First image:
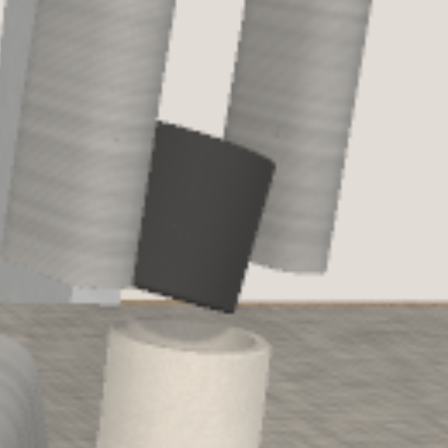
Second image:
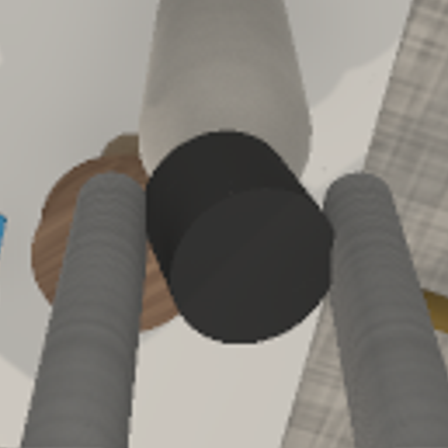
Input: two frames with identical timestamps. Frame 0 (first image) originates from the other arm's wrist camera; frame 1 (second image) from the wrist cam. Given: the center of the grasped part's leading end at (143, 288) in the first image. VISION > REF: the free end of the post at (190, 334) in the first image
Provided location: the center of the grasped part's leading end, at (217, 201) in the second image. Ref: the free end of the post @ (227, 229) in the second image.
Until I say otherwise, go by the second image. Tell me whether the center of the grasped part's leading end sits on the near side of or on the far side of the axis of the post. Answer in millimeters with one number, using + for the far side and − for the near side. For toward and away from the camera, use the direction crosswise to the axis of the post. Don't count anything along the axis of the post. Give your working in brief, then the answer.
The second image: leading end at (217, 201), post at (227, 229)
The first image: leading end at (143, 288), post at (190, 334)
Let g be the gap along the axis, d the offset away from the second image's camera, and s the offset to the right in the second image
s ≈ -1.9 mm
In the second image it looks -5.2 mm out along the axis: 0.5 g + 0.86 d + 0.01 s = -5.2
In the first image it looks 6.3 mm out along the axis: 0.98 g - 0.14 d + 0.16 s = 6.3
Solving: g = 5.4 mm, d = -9.2 mm
Final answer: -9.2
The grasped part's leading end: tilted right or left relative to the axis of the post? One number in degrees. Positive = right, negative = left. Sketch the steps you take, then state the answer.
Leading end at (217, 201)
20 mm back along its center line: (248, 254)
If it were straight, that would be at (217, 258)
The difference has a component of 30.4 px right
At about 5.8 px/mm, that's 30.4 / 5.8 = 5.2 mm
Its rear end leans asin(5.2 / 20) = 15° that way, so its leading end points left
Final answer: -15
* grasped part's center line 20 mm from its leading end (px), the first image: (178, 167)
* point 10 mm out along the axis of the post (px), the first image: (197, 271)
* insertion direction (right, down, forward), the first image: [-0.12, 0.99, 0.05]
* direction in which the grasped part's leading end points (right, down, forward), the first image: [-0.26, 0.95, -0.17]
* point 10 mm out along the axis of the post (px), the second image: (228, 256)
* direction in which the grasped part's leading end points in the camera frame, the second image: [-0.26, -0.30, 0.92]
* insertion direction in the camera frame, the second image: [0.00, -0.32, 0.95]
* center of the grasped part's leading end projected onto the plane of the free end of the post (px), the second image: (217, 188)
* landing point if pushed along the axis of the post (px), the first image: (139, 322)
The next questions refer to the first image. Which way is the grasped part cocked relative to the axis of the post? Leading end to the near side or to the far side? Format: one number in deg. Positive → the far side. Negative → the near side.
-12
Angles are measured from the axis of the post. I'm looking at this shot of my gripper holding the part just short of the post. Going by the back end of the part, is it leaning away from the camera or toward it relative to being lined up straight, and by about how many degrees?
Away from the camera, 12°
